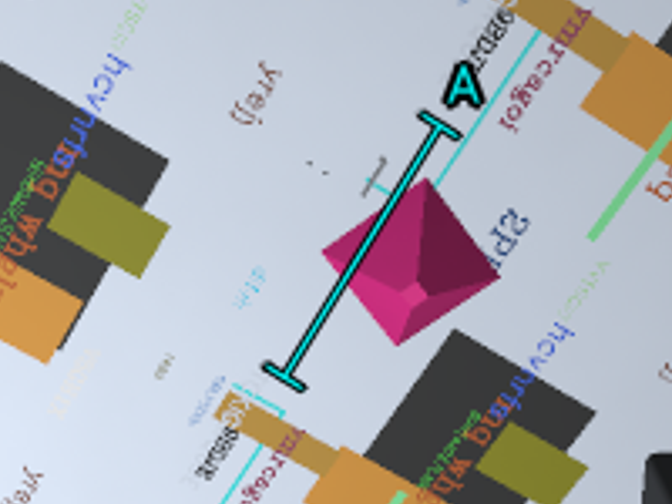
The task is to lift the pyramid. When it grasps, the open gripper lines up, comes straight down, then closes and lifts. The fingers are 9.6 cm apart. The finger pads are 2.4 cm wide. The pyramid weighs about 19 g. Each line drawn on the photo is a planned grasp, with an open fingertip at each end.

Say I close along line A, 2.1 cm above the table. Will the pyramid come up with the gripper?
No
